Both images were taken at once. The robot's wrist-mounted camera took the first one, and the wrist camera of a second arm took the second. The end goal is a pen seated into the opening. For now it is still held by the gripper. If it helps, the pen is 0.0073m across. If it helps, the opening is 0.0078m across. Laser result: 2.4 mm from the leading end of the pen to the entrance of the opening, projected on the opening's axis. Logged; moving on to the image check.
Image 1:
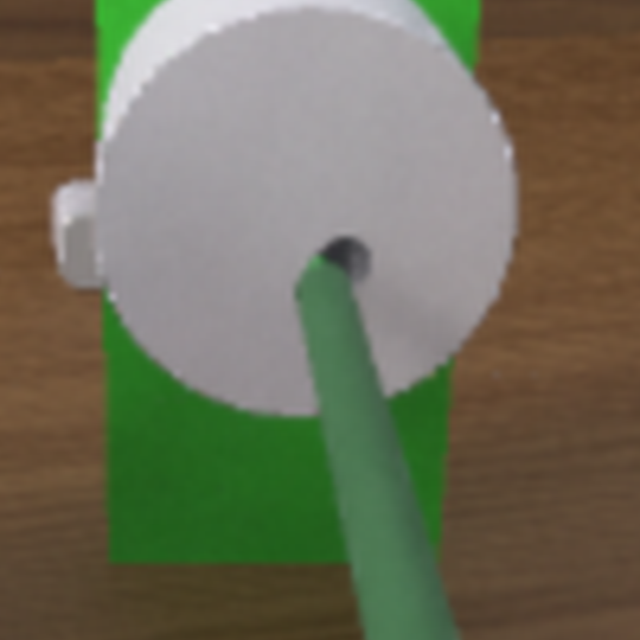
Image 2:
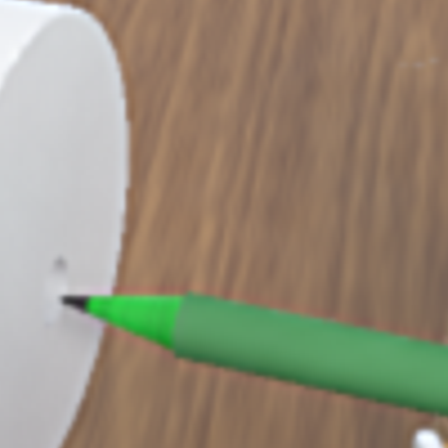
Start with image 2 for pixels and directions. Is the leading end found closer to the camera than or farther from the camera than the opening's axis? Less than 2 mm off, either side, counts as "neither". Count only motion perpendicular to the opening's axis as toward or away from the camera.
closer
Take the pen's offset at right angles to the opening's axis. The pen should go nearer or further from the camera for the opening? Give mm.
Further, 4.7 mm.
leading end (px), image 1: x=314, y=256
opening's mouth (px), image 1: x=344, y=264
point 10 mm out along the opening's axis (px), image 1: x=351, y=288
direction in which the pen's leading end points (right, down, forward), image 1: [-0.01, -0.42, 0.91]
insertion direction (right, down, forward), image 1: [-0.01, -0.42, 0.91]
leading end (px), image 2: x=60, y=298
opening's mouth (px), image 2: x=55, y=292
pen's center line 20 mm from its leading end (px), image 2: x=235, y=335
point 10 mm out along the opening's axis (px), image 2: x=139, y=310
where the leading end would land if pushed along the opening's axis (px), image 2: x=40, y=294
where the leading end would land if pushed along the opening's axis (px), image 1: x=313, y=250
